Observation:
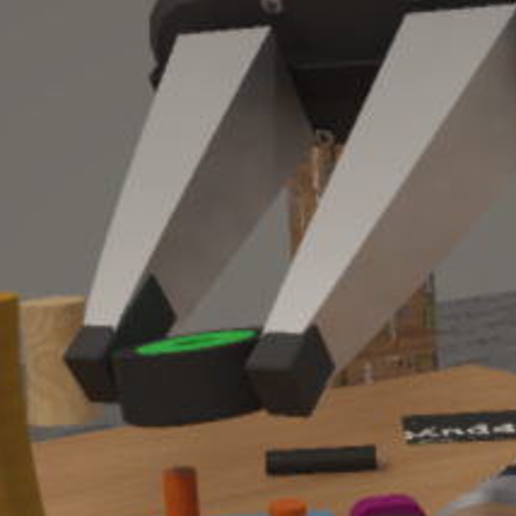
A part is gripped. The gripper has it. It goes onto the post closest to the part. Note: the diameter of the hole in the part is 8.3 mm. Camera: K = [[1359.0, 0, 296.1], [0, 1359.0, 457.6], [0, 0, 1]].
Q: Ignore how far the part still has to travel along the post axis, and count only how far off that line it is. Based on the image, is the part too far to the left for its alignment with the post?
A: No
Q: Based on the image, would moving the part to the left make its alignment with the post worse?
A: No
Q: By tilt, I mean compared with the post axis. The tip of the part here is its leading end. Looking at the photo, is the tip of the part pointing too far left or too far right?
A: It's pointing too far right.
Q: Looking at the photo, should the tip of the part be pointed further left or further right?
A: It should be pointed further left.
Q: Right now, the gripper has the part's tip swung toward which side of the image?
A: Right
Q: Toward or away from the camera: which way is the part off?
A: Toward the camera
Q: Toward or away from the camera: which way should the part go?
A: Away from the camera
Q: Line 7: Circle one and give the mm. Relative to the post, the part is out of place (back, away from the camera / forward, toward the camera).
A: Forward, toward the camera, 4.1 mm
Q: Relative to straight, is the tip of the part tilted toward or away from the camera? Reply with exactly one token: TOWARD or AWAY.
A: TOWARD
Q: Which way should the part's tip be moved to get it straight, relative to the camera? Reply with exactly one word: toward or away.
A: away
